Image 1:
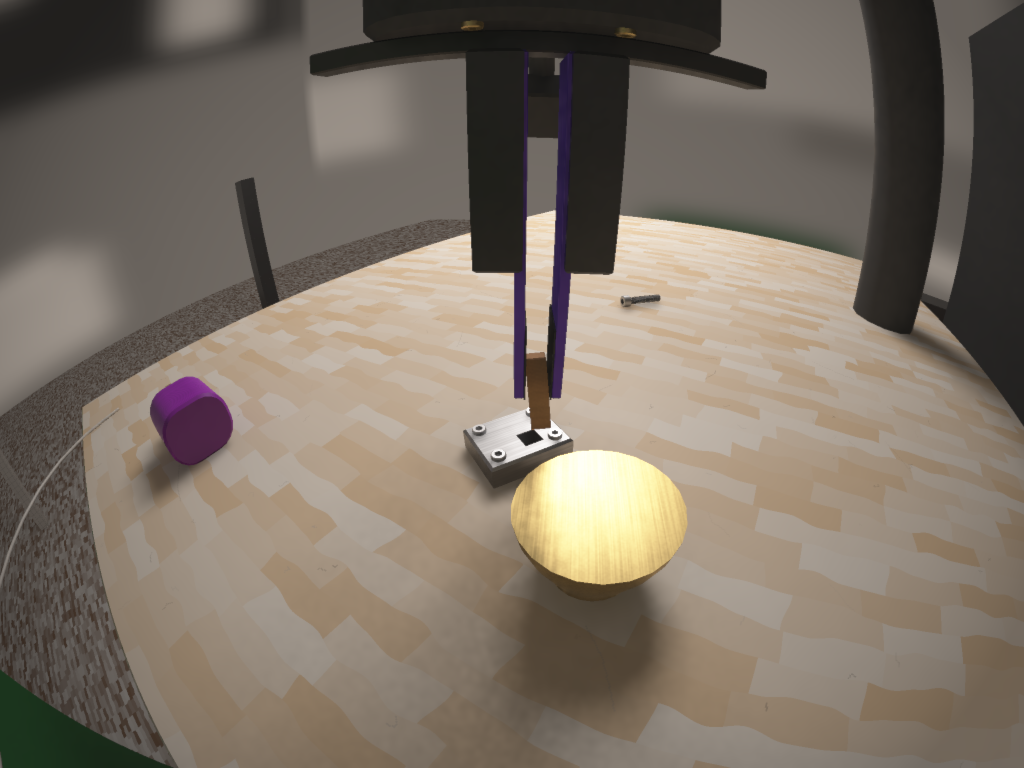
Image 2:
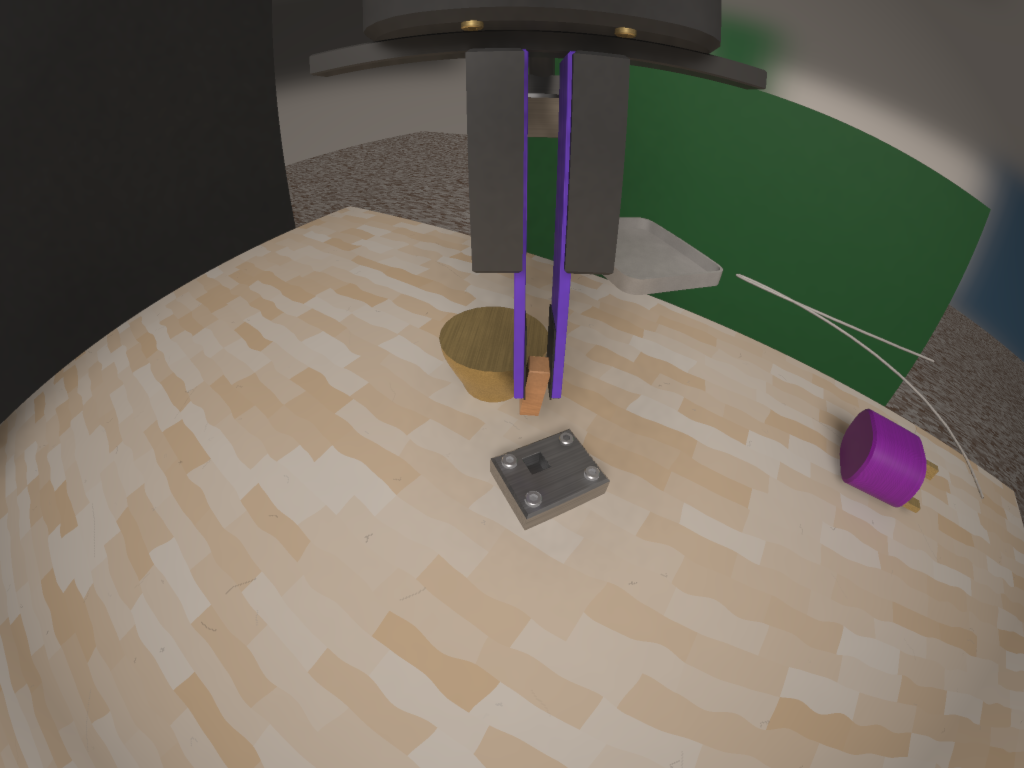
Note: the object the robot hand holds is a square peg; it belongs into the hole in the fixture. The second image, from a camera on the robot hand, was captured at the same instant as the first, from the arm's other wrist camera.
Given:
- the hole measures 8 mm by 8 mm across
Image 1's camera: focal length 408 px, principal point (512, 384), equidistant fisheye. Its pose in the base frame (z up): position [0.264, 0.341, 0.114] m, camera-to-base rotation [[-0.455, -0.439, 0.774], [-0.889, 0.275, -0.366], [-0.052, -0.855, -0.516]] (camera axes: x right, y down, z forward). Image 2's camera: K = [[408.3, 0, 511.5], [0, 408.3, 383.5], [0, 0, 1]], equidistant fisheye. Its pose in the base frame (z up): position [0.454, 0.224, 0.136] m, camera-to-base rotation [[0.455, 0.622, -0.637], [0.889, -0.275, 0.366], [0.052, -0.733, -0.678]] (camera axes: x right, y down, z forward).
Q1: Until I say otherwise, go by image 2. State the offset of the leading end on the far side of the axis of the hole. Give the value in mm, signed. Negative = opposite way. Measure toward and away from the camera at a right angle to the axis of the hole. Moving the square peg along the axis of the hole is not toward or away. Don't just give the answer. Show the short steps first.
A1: Image 2: leading end at (528, 408), hole at (536, 462)
Image 1: leading end at (540, 425), hole at (529, 437)
Let g be the gap along the axis, d the offset away from image 2's camera, and s the offset to the right in image 2
s ≈ -5.7 mm
In image 2 it looks 19.7 mm out along the axis: 0.6 g + 0.8 d + 0.02 s = 19.7
In image 1 it looks 4.2 mm out along the axis: 0.78 g - 0.62 d + 0.08 s = 4.2
Solving: g = 16.1 mm, d = 12.7 mm
So: 12.7
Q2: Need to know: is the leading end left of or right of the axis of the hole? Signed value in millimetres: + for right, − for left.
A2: -5.7
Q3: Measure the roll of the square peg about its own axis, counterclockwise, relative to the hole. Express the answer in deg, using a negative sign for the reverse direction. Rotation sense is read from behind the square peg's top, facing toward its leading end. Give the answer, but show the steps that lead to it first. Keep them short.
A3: Across its leading end, its midline runs from (520, 407) to (536, 408)
Matched to the hole, that would run from (521, 410) to (535, 405)
So it's rolled about 27° clockwise
So: -27
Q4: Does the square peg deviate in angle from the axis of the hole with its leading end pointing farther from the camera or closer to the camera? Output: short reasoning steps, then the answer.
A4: If it were straight, the square peg would be seen about 44° from end-on
It's seen about 34° from end-on
Its top leans 44 - 34 = 10° closer to the camera, so its leading end points farther from the camera
So: Farther
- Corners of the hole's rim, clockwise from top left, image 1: (516, 435), (533, 429), (543, 439), (525, 446)
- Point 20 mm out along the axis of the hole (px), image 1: (528, 396)
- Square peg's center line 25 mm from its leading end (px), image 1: (535, 358)
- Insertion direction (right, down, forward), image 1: [0.05, 0.86, 0.52]
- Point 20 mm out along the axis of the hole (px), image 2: (541, 428)
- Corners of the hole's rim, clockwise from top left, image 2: (522, 458), (540, 451), (550, 466), (532, 474)
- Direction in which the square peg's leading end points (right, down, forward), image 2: [-0.10, 0.59, 0.80]
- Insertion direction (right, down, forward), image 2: [-0.05, 0.73, 0.68]
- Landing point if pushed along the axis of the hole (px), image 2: (525, 435)
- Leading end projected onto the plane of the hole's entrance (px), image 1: (541, 458)
